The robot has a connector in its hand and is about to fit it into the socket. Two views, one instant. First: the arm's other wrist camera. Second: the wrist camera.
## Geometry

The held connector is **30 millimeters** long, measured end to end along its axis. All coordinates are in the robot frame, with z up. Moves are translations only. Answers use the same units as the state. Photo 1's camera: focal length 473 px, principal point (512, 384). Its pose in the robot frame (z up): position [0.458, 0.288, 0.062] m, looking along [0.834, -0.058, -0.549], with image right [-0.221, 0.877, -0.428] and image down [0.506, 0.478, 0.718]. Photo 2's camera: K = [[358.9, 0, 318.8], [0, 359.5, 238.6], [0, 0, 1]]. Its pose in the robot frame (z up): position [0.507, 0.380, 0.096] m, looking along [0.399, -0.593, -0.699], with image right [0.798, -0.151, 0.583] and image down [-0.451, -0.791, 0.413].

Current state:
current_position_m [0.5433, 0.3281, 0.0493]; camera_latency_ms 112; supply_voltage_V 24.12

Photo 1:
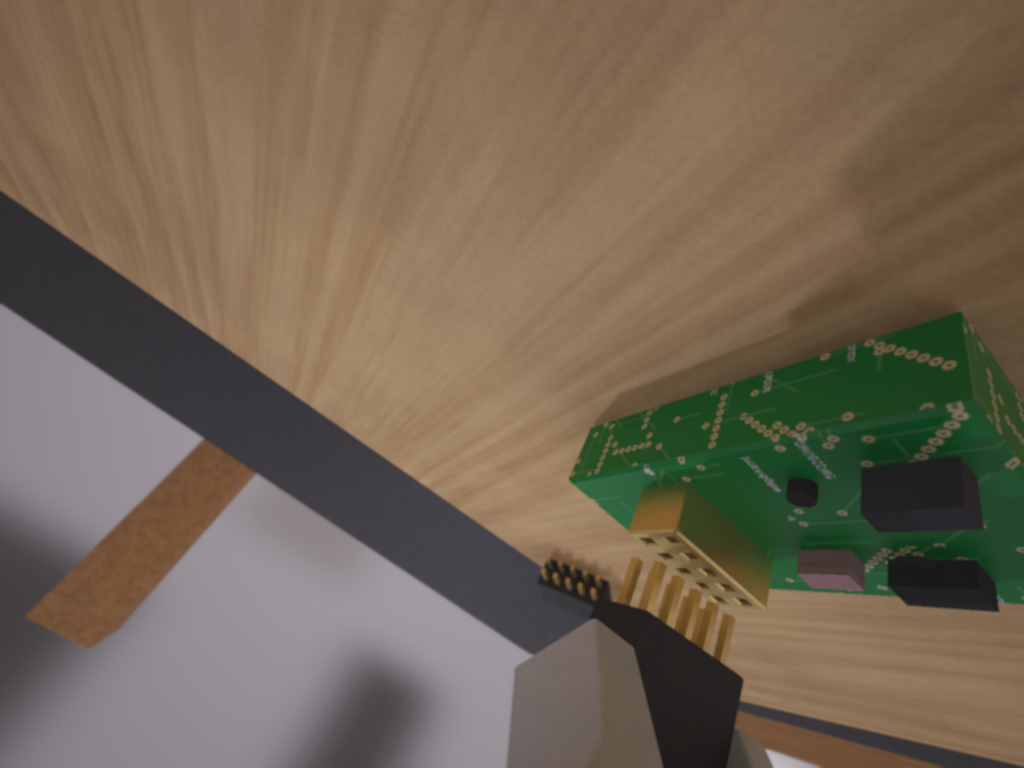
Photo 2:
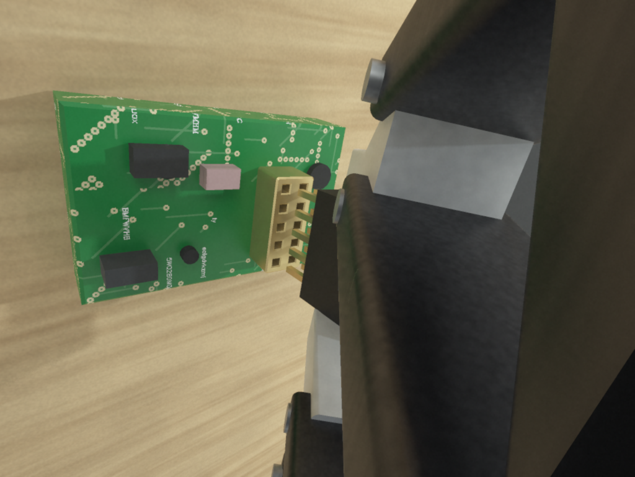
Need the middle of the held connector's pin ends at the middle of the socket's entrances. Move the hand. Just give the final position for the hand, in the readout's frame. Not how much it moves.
[0.5417, 0.3288, 0.0462]

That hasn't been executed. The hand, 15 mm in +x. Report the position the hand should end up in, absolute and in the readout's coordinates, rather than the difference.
[0.5583, 0.3281, 0.0493]
